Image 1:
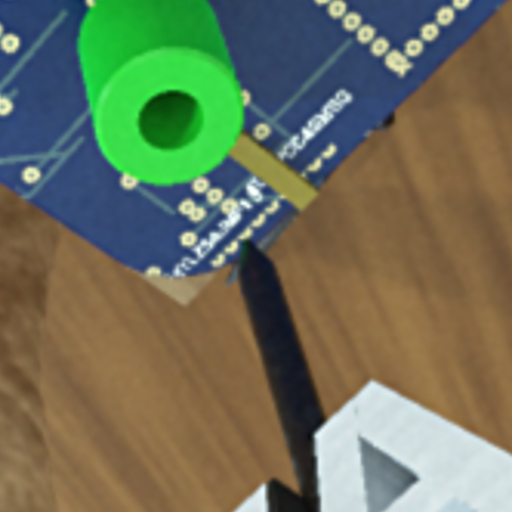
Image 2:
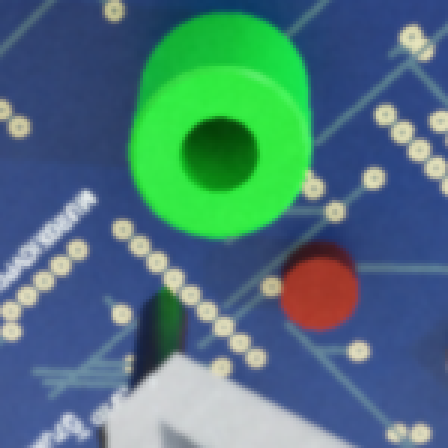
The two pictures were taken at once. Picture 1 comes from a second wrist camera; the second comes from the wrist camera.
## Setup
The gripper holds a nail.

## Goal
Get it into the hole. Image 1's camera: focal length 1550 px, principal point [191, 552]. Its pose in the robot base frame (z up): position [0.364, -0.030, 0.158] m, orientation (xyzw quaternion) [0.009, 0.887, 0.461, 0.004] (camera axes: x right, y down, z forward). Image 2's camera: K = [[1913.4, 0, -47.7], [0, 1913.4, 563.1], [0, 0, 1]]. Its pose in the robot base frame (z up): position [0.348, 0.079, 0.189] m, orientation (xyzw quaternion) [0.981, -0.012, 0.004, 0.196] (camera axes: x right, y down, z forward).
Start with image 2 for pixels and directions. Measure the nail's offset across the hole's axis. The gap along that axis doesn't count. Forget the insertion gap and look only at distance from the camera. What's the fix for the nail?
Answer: Move it toward the camera.
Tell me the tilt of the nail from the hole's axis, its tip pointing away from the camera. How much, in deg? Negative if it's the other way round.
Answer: 0
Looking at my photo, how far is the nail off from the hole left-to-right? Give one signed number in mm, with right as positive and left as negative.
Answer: -2.6 mm
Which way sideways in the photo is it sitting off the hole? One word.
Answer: left
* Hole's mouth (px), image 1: [170, 120]
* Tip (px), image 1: [246, 239]
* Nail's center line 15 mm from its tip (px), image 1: [287, 370]
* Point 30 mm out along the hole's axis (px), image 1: [234, 348]
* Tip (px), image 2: [166, 288]
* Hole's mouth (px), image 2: [219, 155]
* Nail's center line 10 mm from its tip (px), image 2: [158, 359]
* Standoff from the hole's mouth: 19.7 mm
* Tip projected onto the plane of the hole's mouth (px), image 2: [179, 175]
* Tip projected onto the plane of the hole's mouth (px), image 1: [202, 100]
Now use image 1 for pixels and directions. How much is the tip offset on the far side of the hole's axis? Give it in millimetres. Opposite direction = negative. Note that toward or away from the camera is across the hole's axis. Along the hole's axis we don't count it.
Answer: -0.9
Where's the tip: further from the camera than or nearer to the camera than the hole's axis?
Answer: Nearer
